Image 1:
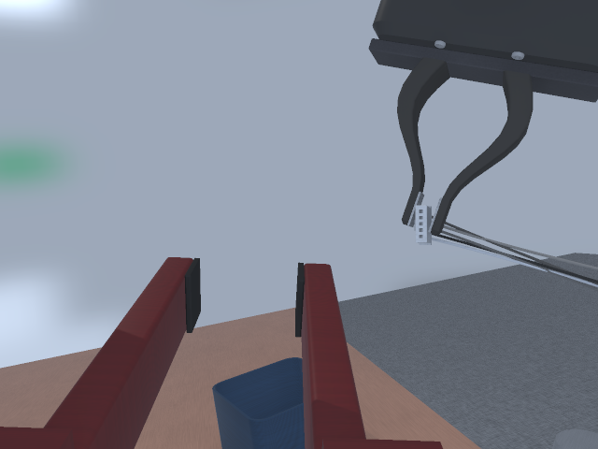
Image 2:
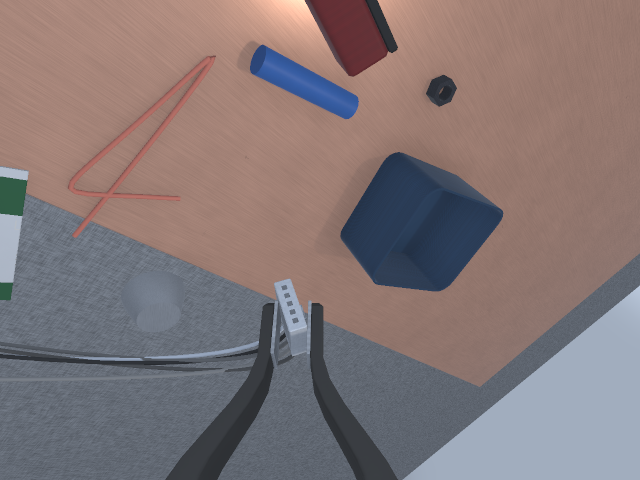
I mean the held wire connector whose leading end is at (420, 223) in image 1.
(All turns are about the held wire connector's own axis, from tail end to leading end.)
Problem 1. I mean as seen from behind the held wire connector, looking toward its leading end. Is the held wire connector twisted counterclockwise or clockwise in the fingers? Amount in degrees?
Clockwise, 19 degrees
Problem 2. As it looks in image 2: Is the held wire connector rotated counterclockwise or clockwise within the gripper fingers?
Counterclockwise
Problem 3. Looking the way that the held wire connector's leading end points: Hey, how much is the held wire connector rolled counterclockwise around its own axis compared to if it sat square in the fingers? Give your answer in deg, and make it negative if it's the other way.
-19
